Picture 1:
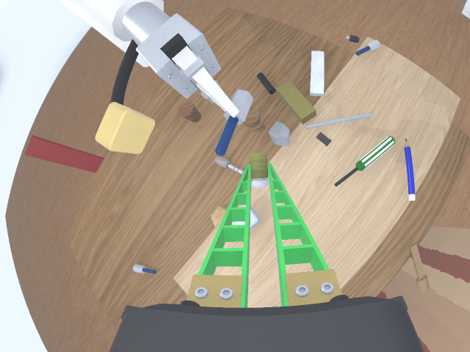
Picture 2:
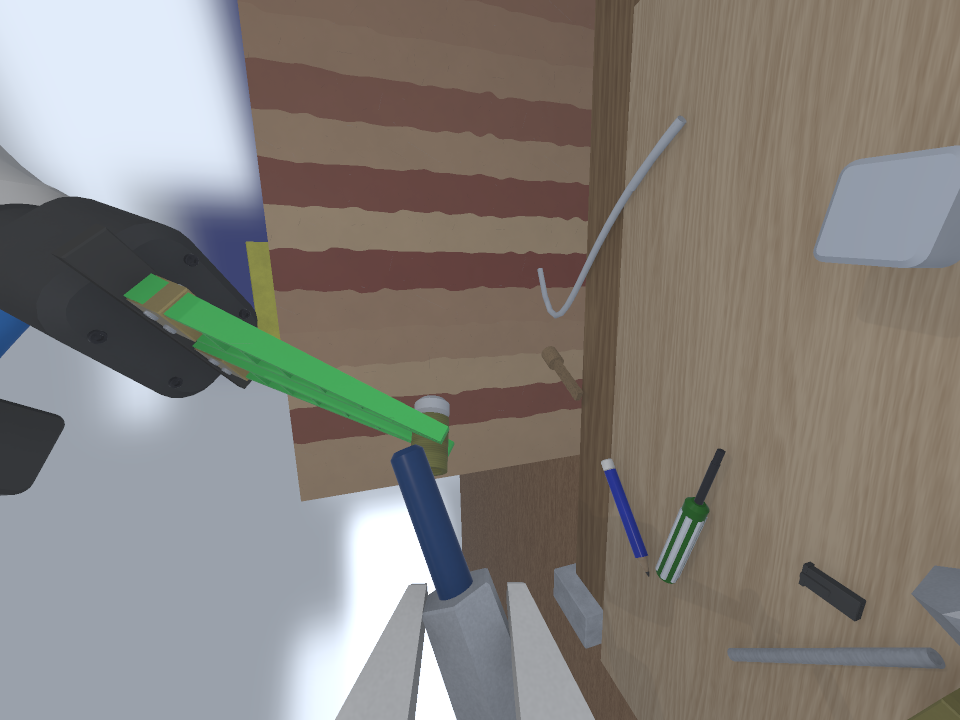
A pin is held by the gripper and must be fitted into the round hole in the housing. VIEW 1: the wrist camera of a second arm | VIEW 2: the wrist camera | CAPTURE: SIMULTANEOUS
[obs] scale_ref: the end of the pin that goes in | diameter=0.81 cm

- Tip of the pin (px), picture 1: (219, 154)
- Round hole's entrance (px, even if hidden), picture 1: (258, 153)
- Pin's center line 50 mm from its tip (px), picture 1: (240, 102)
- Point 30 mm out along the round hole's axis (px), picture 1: (255, 113)
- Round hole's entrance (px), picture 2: (428, 471)
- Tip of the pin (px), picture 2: (404, 448)
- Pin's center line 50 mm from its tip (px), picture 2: (487, 674)
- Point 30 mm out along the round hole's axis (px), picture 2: (420, 587)
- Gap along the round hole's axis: 0.001 m
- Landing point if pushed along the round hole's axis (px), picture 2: (405, 442)
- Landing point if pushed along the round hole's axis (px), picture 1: (219, 156)
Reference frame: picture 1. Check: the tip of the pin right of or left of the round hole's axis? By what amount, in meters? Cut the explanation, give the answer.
Left, 0.028 m
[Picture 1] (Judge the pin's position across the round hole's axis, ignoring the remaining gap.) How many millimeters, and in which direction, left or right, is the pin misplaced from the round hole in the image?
28 mm, left
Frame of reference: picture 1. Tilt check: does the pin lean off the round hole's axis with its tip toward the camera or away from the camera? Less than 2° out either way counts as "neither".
Toward
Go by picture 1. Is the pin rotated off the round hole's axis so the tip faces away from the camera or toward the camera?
Toward
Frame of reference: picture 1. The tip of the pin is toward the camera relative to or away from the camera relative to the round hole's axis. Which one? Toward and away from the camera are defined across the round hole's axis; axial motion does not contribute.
Away
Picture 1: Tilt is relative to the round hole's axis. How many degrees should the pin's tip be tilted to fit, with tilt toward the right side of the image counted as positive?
20.9°
